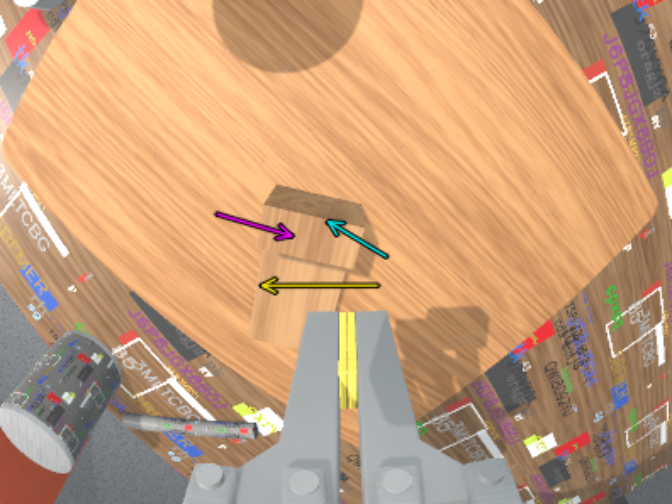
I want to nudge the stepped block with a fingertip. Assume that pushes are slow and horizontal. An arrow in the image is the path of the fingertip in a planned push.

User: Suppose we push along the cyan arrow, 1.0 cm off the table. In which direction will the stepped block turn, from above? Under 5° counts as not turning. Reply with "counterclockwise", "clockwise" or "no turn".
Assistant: counterclockwise
